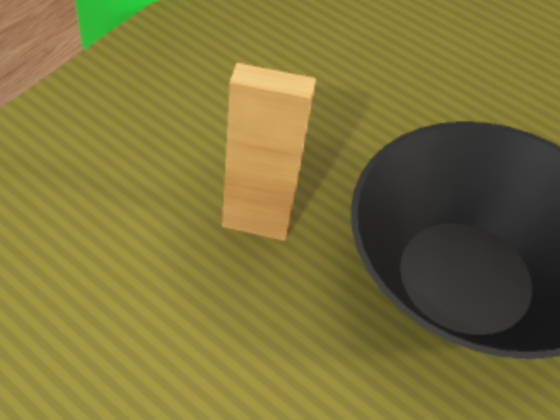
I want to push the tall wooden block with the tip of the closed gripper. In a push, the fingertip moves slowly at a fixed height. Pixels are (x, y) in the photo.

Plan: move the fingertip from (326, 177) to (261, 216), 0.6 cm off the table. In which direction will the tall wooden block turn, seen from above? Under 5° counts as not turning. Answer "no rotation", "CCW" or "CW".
CW
